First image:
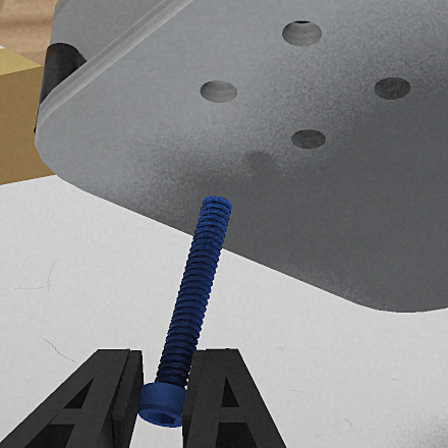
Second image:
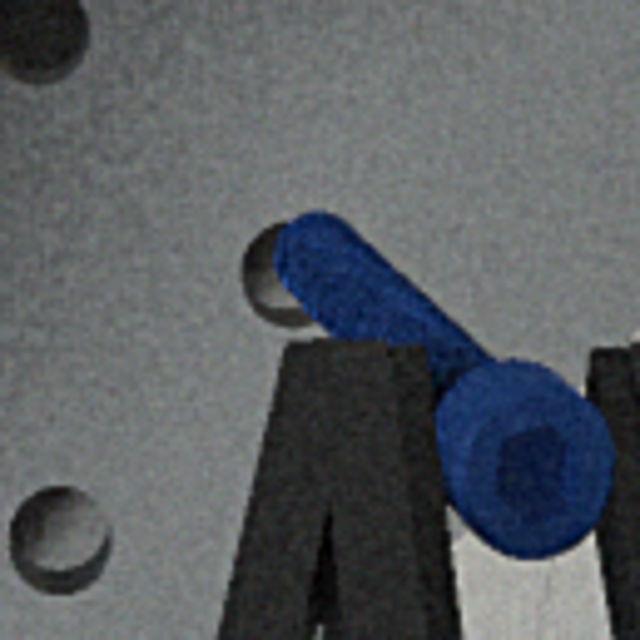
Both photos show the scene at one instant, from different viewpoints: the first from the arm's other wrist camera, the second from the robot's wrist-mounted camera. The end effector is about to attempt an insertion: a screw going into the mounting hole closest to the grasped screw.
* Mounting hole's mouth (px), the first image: (218, 91)
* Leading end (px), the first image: (217, 203)
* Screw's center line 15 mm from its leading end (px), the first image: (191, 304)
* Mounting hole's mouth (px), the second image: (291, 274)
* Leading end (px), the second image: (315, 254)
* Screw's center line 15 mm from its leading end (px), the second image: (415, 353)
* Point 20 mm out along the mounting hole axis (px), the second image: (332, 391)
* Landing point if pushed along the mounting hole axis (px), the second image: (286, 180)
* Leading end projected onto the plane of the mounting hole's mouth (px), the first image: (222, 110)
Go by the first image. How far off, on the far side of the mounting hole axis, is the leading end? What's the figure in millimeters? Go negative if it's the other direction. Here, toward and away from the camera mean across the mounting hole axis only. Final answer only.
4.3
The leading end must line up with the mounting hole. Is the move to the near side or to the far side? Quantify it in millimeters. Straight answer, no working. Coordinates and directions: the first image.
4.3 mm to the near side
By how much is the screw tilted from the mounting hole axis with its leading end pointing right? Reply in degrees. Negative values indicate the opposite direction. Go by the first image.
10
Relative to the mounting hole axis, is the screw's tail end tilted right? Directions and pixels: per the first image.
No
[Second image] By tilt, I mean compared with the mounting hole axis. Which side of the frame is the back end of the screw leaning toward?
Right
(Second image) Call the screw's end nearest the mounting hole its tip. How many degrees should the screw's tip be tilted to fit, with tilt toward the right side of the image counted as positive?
10°
